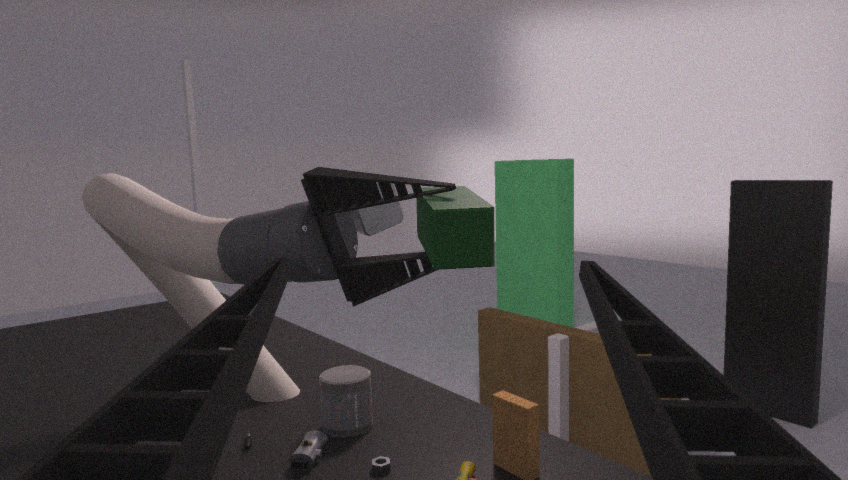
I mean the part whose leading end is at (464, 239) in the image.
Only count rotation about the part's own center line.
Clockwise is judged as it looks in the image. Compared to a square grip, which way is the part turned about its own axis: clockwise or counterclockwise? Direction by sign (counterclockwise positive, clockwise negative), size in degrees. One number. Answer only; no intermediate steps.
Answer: -17

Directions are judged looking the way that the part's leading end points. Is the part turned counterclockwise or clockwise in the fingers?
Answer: Counterclockwise

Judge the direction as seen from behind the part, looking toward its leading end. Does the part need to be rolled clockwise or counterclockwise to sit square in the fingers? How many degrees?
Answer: 17° clockwise

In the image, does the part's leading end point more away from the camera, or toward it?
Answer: Toward

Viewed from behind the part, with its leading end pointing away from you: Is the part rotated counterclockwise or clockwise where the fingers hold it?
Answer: Counterclockwise
